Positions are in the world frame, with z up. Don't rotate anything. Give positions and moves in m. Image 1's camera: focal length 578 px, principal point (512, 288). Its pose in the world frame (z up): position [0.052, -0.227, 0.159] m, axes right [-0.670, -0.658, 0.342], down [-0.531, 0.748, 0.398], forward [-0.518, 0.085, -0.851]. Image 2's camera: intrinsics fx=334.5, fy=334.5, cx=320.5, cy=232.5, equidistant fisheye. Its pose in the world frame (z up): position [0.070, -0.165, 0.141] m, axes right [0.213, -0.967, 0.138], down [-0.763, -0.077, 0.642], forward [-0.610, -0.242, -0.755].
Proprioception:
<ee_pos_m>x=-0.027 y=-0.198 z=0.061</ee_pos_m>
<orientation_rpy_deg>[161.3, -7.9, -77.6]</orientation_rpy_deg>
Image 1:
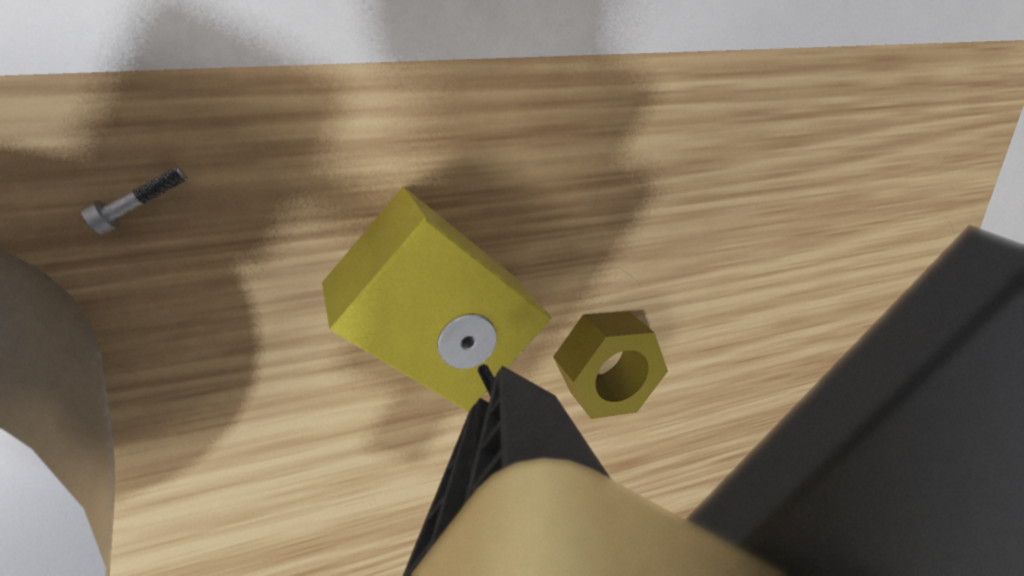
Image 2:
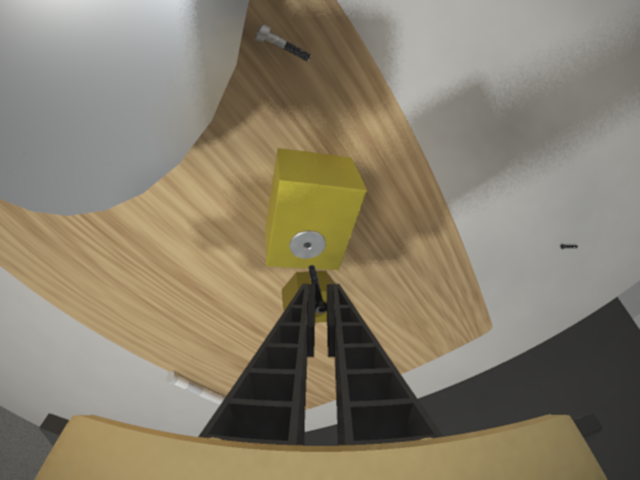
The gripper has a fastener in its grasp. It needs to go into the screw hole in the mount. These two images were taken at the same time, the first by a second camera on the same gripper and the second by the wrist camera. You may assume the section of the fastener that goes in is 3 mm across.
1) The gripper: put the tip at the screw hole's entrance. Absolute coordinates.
x=-0.027 y=-0.198 z=0.047
